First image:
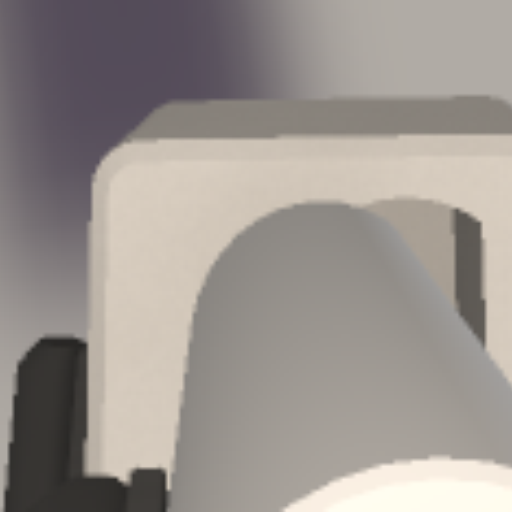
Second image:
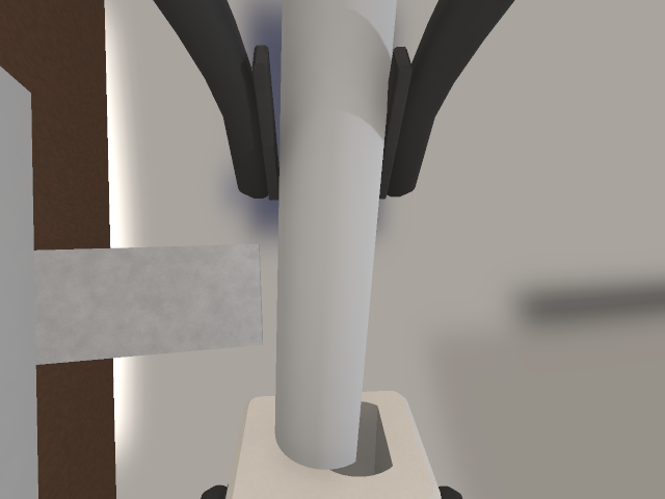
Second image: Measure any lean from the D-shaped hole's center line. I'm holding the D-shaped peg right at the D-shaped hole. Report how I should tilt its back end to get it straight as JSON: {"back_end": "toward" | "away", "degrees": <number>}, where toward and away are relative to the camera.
{"back_end": "toward", "degrees": 2.3}
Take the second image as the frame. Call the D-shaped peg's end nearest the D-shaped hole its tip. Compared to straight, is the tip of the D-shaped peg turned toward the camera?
Yes
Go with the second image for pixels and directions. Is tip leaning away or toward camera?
toward
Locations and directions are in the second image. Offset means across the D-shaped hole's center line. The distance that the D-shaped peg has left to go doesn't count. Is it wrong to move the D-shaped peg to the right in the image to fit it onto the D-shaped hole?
No
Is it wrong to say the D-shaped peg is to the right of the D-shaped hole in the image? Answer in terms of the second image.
Yes
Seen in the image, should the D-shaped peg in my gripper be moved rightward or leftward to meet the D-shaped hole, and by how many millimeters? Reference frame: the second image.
Rightward, 8 mm
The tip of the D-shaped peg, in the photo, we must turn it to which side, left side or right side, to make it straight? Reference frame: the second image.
right
